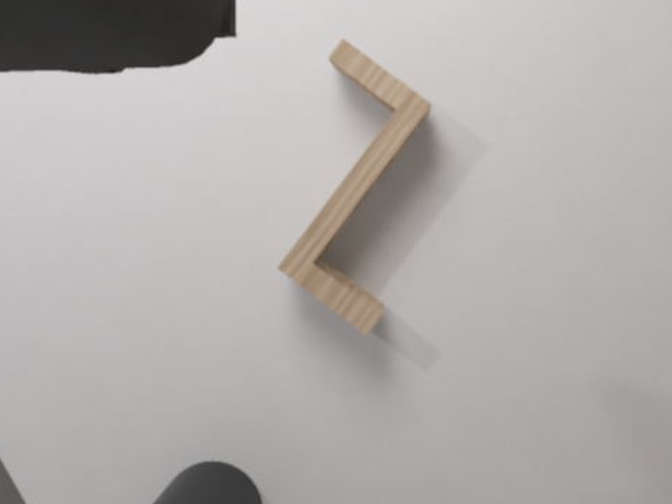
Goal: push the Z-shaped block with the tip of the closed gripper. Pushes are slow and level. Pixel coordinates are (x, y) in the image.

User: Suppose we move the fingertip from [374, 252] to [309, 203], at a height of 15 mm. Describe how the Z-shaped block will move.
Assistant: It slides, and turns clockwise by about 25° (seen from above).

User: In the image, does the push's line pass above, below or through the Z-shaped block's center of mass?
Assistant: Below it

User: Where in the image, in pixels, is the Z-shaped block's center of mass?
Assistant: [357, 186]

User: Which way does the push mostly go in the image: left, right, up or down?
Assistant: left
